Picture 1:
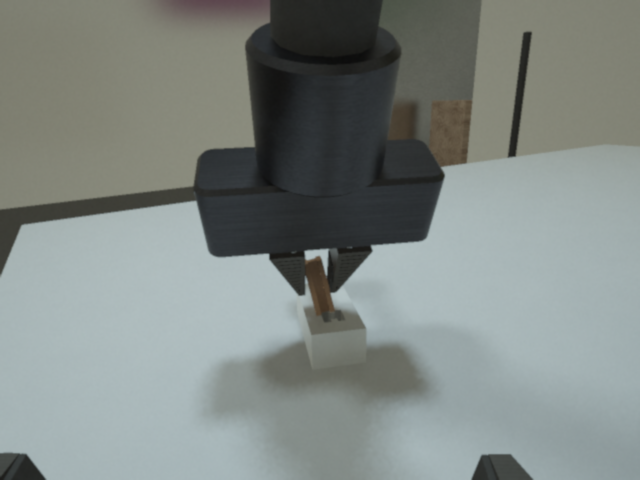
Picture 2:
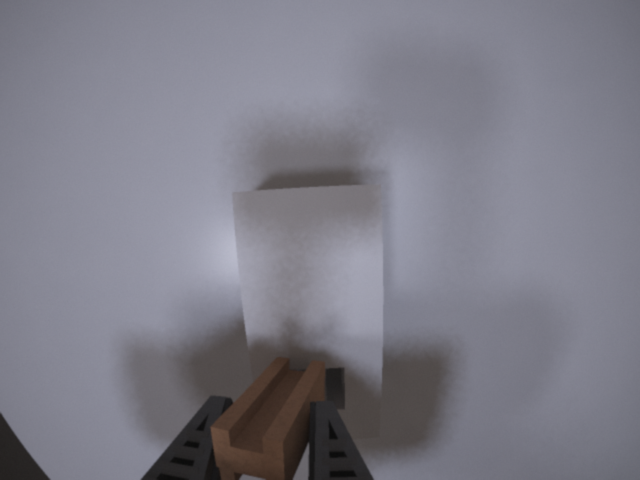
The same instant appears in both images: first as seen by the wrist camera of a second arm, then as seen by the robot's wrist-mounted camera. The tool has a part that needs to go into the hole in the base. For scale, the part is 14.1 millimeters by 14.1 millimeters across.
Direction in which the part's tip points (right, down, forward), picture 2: [0.20, -0.01, 0.98]
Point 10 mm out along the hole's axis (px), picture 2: (318, 410)
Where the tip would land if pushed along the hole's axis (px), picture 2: (301, 376)
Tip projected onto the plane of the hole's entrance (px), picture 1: (324, 313)

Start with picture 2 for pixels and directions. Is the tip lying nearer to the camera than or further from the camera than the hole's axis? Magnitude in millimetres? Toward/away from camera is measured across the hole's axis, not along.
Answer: 4.9 mm nearer
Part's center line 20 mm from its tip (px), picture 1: (318, 285)
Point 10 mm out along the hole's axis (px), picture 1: (332, 303)

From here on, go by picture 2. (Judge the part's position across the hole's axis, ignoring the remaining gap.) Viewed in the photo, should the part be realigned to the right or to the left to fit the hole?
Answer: Right

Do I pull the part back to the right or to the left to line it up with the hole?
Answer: right
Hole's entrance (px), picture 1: (332, 316)
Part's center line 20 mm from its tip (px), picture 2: (279, 414)
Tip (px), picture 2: (300, 381)

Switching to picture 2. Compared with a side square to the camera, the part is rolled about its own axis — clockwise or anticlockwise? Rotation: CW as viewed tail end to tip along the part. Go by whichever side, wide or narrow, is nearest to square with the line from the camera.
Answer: Anticlockwise

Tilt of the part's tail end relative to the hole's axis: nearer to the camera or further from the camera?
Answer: Nearer

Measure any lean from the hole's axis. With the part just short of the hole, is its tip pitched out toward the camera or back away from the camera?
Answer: Back away from the camera
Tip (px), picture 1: (324, 310)

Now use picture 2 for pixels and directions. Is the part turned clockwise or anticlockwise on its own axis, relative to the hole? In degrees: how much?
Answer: 3° clockwise
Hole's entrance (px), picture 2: (318, 390)

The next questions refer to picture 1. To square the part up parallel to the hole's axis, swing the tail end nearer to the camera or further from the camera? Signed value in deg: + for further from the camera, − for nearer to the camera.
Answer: -6

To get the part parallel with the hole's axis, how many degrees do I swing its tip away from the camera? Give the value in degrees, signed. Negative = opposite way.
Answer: 6

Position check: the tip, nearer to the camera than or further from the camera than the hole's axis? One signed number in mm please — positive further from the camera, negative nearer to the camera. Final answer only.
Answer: 4.4
